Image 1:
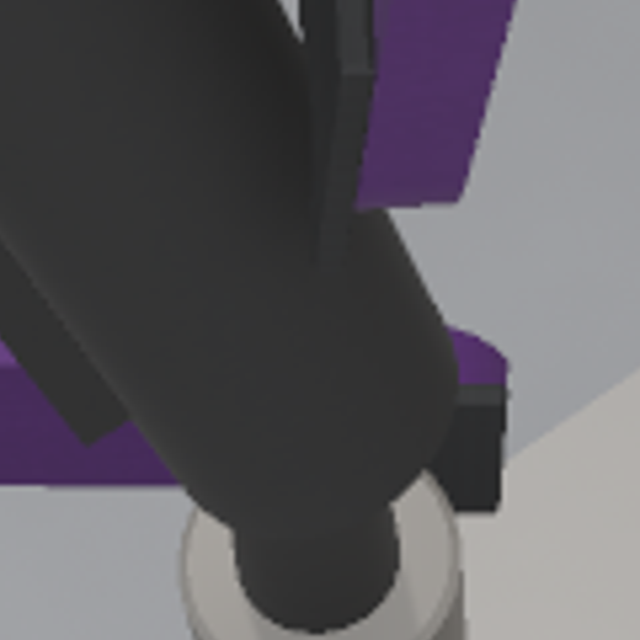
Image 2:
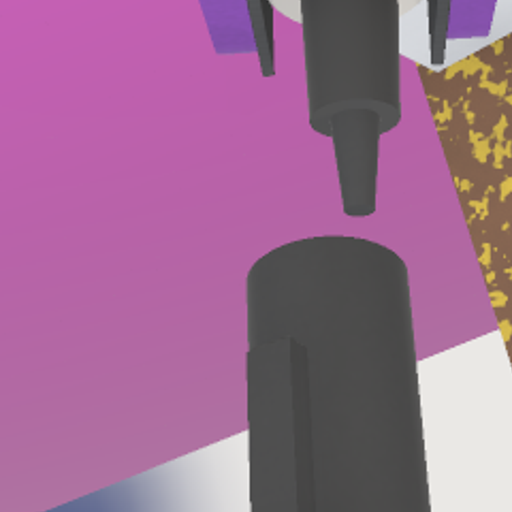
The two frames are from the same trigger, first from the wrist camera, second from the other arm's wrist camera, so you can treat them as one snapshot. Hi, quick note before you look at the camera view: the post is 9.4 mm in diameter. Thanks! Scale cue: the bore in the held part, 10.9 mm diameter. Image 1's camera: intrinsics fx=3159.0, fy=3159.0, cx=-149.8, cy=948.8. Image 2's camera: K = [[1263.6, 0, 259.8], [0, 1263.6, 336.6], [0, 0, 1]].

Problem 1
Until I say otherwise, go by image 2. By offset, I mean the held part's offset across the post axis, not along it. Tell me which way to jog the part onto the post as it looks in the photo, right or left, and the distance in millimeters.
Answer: Right, 3.3 millimeters
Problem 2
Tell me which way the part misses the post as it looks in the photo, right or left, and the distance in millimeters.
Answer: Left, 3.3 millimeters
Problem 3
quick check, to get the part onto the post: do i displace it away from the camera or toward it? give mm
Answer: toward the camera, 1.7 mm
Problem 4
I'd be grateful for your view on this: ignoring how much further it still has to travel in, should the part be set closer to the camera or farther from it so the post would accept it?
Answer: closer
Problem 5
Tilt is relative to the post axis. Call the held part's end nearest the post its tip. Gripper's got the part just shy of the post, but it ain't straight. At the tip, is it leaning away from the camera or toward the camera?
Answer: Away
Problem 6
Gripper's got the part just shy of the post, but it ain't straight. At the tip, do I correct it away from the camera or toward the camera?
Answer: Toward
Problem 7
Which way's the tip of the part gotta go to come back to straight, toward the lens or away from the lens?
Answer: Toward
